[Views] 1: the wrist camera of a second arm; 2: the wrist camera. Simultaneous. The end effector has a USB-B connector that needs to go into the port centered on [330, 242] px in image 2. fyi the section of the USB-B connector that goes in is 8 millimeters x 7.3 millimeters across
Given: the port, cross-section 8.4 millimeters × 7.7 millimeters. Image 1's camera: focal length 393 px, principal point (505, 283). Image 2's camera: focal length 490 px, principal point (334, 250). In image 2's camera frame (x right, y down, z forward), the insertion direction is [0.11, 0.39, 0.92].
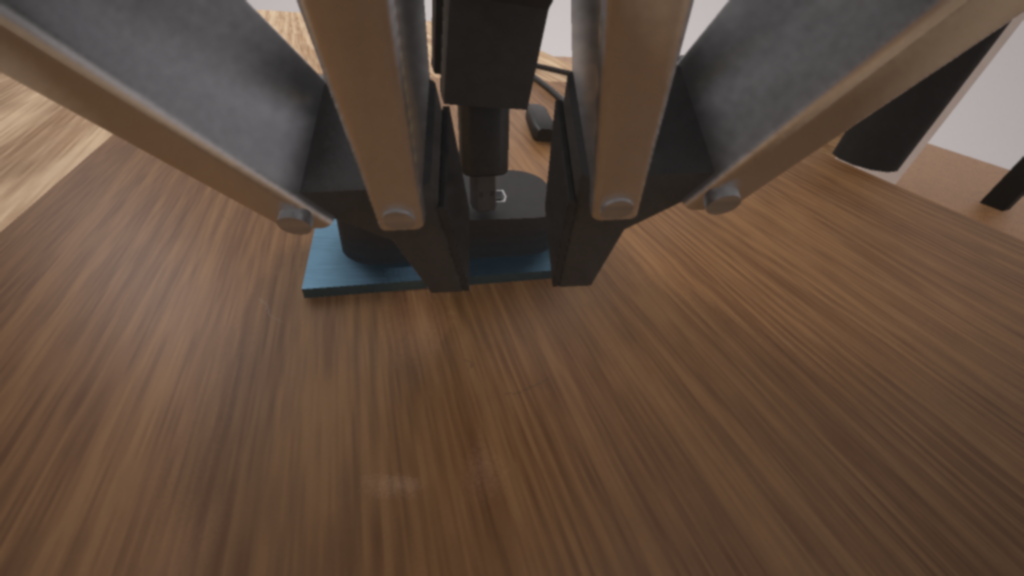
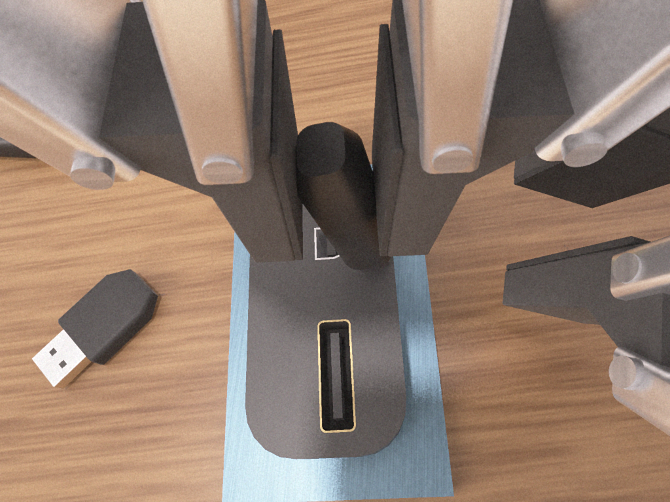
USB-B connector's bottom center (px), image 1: (484, 207)
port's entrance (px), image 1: (493, 195)
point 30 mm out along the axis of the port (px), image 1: (500, 107)
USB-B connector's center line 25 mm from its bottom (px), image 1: (483, 127)
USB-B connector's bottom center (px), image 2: (374, 256)
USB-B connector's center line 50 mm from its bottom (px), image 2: (325, 158)
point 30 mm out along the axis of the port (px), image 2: (313, 185)
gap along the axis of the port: 1.9 mm
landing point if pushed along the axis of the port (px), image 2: (375, 259)
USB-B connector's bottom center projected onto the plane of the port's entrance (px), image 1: (483, 212)
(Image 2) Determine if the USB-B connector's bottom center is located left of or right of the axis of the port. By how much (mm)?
right, 10.5 mm
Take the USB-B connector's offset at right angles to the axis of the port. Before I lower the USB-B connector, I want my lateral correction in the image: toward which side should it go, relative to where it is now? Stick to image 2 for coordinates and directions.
The left.
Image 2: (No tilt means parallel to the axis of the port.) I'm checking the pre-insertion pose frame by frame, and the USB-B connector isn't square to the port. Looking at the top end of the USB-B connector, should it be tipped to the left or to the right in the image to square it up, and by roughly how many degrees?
To the right, about 8°
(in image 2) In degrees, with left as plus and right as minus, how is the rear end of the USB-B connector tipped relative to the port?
+8°
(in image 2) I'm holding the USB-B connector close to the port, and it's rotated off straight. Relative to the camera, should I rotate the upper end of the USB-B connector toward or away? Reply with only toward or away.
away
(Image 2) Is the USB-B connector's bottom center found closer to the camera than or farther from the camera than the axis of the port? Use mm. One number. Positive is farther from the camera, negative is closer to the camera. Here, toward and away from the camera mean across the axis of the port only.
-7.3
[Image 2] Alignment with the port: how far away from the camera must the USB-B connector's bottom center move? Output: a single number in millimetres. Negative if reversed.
+7.3
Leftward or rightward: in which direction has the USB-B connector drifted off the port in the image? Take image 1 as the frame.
Leftward
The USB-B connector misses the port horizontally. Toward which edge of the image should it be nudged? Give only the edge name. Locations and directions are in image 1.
right
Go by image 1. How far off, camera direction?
12.5 mm too close to the camera.
